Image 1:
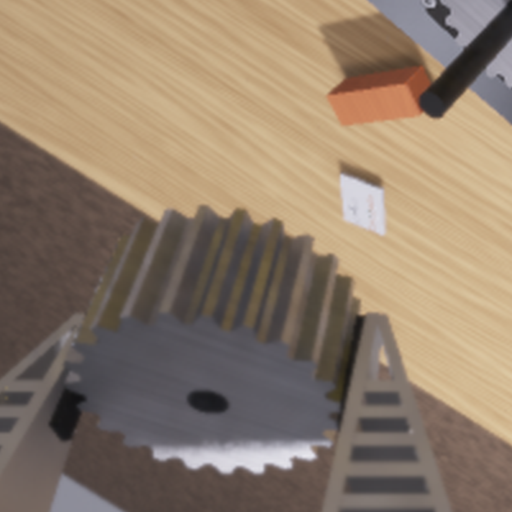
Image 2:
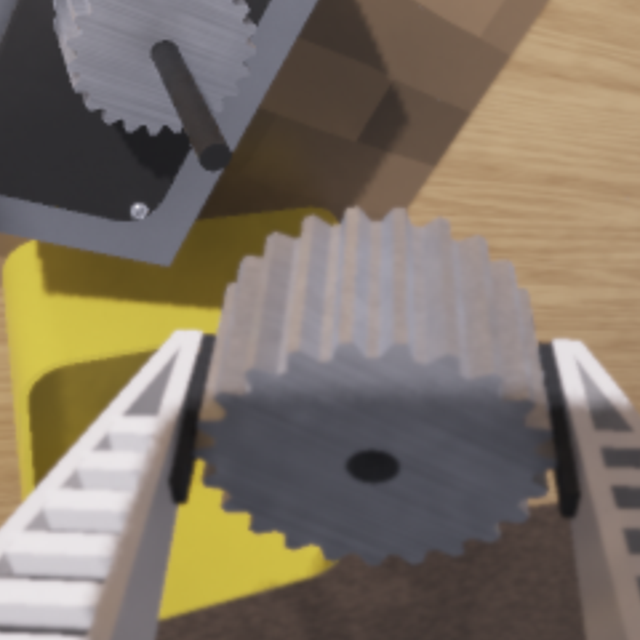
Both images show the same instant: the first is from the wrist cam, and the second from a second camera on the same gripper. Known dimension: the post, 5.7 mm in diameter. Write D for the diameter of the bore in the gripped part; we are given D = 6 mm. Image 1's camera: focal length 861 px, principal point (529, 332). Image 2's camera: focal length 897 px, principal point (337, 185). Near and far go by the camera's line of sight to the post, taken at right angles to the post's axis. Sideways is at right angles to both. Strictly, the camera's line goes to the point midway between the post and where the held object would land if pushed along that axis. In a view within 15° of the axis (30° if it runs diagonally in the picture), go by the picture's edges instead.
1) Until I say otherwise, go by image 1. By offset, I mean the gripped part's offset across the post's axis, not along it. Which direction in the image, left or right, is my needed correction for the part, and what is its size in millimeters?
Right, 2 mm
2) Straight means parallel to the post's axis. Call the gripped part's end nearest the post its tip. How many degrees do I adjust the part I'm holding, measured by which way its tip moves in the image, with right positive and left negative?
19°
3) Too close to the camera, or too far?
Too far.
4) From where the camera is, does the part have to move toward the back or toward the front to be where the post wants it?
front
